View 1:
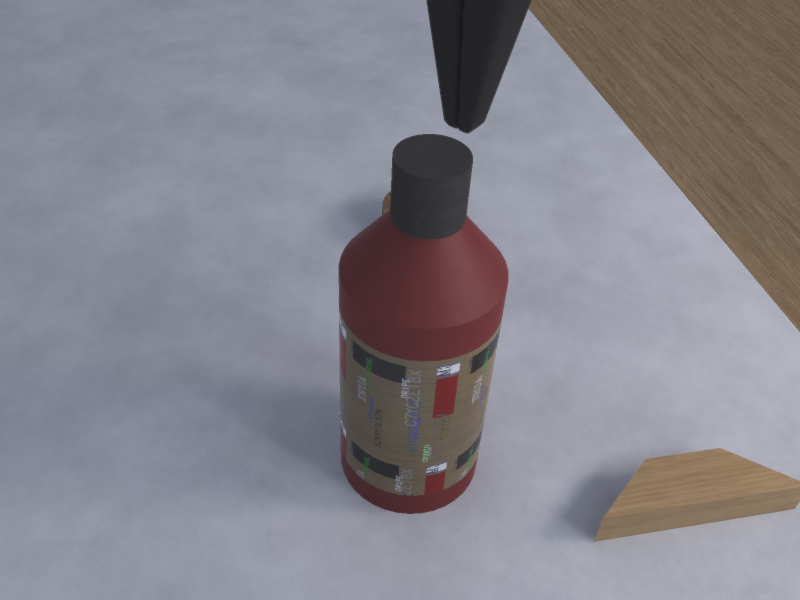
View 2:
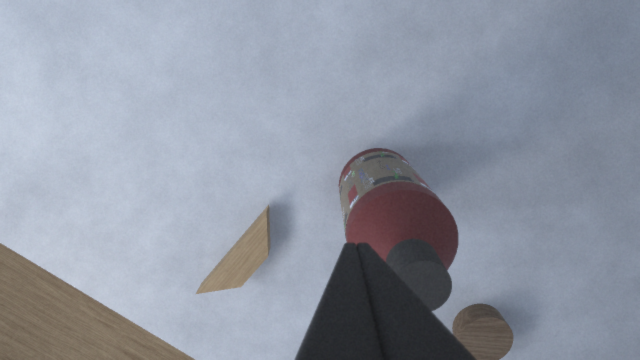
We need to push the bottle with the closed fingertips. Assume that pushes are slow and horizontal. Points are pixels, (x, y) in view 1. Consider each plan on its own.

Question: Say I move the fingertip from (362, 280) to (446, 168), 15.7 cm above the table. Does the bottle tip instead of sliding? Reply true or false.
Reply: true

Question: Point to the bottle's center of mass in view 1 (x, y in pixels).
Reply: (416, 356)

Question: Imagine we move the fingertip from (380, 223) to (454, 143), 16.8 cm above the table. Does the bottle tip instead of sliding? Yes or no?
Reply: Yes
